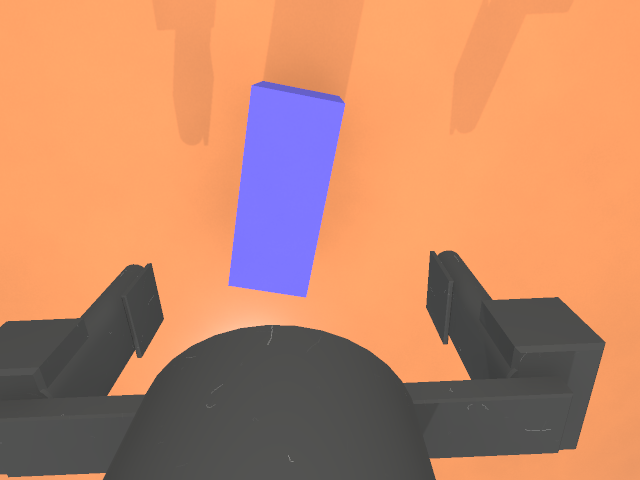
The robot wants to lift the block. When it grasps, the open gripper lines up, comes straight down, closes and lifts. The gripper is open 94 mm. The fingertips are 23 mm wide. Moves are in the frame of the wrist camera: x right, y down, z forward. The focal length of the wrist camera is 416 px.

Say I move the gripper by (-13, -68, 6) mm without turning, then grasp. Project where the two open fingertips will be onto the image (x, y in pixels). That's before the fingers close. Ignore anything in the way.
(129, 101) and (388, 89)

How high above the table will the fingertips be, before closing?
14 mm

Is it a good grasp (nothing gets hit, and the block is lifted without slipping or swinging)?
Yes

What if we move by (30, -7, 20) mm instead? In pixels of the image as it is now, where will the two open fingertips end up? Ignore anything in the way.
(252, 267) and (489, 256)

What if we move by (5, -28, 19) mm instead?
(190, 213) and (428, 203)

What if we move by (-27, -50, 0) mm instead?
(81, 147) and (350, 136)

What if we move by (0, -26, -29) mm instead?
(117, 212) and (455, 197)

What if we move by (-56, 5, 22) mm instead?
(40, 297) and (274, 287)

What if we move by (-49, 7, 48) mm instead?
(92, 293) and (295, 284)

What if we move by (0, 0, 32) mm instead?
(187, 282) and (408, 272)
